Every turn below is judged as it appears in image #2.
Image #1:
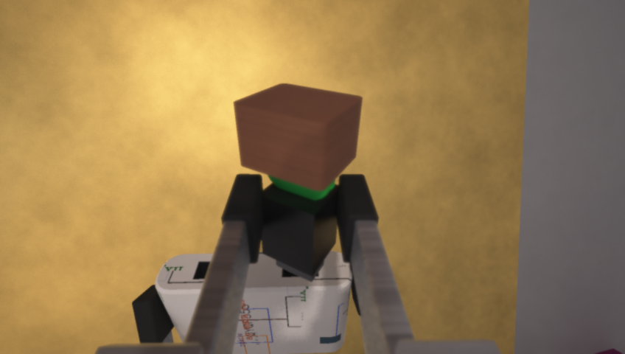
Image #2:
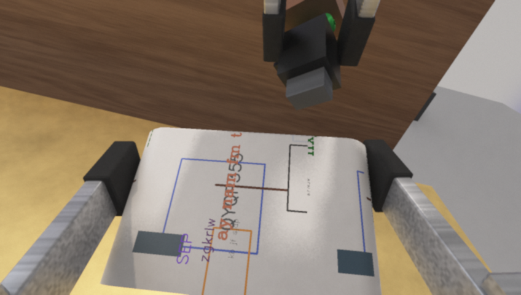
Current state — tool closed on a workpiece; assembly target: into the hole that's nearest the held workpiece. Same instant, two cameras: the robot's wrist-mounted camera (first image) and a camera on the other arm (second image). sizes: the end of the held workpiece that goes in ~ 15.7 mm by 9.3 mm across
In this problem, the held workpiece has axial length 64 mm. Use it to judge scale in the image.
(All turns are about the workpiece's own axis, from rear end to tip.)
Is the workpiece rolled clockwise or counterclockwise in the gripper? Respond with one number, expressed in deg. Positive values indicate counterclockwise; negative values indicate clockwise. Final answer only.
31
